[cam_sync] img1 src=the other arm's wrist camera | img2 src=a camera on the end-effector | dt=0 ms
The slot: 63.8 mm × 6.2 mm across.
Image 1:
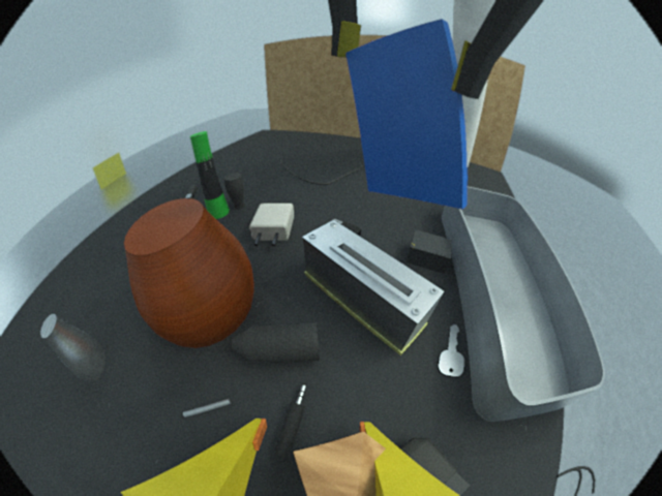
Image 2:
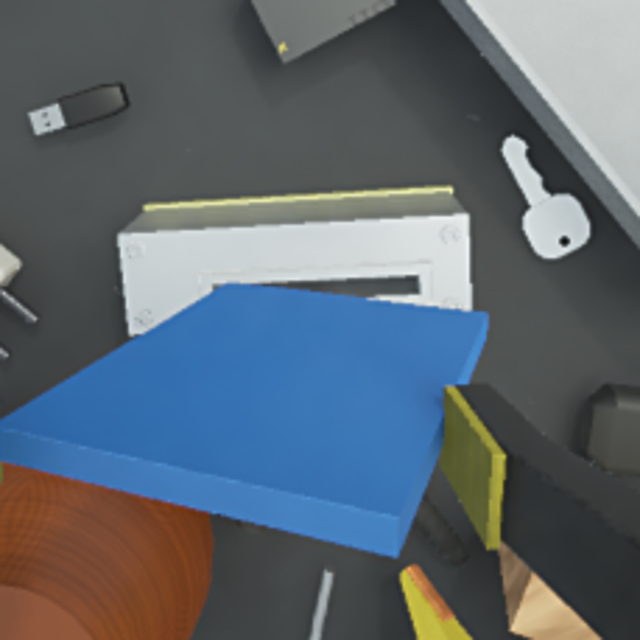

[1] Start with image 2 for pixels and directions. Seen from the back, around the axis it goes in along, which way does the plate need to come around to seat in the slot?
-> Counterclockwise
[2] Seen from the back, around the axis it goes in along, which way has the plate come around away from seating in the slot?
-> Clockwise
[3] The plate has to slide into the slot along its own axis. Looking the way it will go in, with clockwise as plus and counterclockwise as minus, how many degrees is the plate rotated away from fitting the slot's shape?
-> +5°
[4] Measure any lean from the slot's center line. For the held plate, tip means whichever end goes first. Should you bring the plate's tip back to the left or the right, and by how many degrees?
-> The left, 17°
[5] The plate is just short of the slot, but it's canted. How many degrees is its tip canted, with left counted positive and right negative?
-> -17°
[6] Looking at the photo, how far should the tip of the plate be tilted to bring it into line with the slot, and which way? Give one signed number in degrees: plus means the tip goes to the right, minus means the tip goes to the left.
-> -17°
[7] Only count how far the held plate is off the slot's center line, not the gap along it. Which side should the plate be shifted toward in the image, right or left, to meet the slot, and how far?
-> Left, 9.4 mm
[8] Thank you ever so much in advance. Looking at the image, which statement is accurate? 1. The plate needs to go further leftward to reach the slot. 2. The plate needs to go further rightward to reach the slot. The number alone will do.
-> 1
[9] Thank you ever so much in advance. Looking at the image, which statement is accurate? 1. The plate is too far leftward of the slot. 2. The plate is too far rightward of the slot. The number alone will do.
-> 2
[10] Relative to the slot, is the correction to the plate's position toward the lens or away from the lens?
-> Away from the lens
